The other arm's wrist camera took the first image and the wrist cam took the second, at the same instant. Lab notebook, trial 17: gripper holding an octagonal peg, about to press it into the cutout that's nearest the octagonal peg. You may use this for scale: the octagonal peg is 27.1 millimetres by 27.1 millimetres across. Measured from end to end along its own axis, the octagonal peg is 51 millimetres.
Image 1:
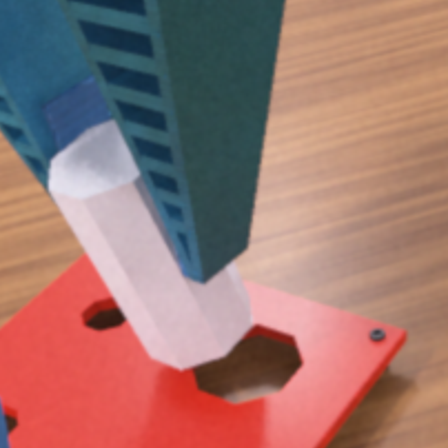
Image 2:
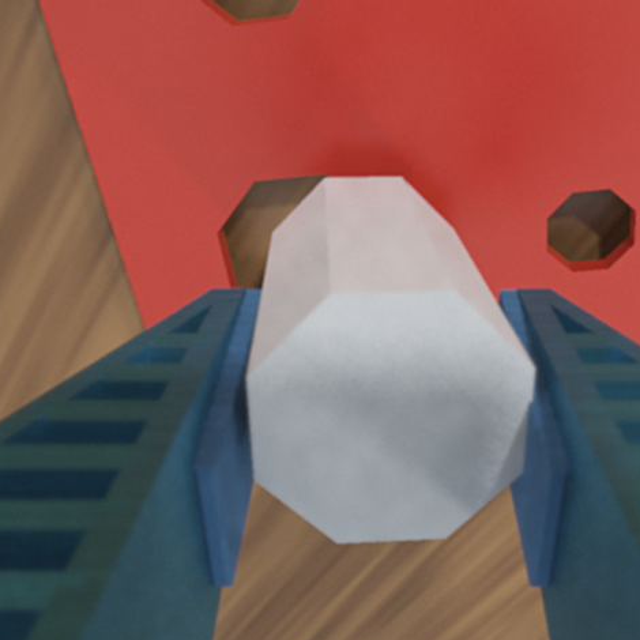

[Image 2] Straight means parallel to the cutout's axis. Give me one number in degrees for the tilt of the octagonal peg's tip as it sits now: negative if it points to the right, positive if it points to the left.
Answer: +5°
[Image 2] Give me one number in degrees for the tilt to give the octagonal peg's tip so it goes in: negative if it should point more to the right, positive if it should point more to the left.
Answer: -5°
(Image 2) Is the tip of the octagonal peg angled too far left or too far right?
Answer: Too far left
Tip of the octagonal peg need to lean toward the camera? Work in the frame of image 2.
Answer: Yes
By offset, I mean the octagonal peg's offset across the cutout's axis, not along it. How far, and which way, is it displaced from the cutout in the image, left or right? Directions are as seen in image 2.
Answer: 9.3 mm right
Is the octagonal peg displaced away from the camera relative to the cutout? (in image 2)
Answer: No
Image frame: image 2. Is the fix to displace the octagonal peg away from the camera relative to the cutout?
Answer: Yes
